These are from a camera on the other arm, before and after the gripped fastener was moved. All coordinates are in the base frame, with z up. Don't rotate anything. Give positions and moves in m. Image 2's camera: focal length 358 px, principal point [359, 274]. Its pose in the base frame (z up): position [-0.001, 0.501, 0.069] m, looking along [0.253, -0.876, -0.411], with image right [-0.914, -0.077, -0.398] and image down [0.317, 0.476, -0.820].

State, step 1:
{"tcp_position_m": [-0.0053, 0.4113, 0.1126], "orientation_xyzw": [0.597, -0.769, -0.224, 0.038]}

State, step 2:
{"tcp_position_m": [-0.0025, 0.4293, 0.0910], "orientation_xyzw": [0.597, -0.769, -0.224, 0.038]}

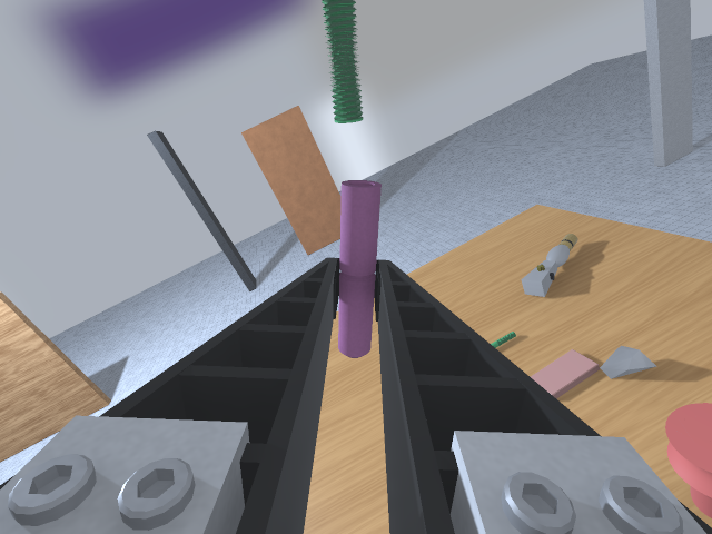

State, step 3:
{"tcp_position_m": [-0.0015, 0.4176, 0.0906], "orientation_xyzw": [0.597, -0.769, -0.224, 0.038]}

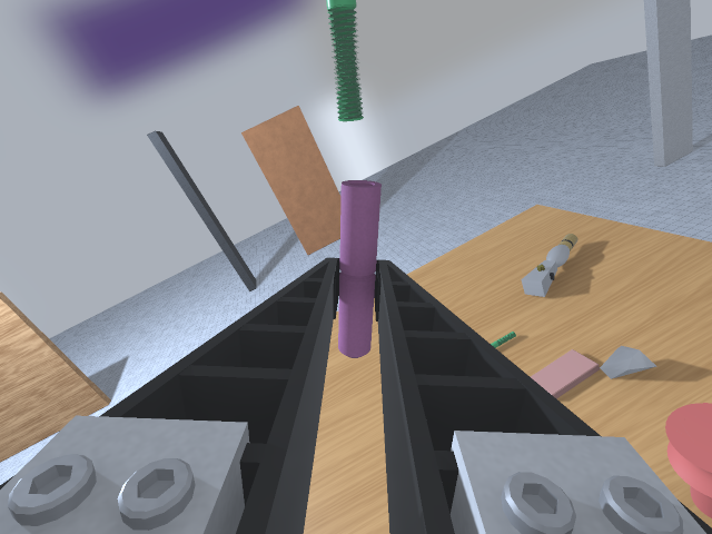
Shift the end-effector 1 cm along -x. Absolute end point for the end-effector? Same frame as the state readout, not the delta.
[-0.0115, 0.4176, 0.0906]

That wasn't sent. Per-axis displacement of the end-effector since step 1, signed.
[0.0038, 0.0063, -0.0220]
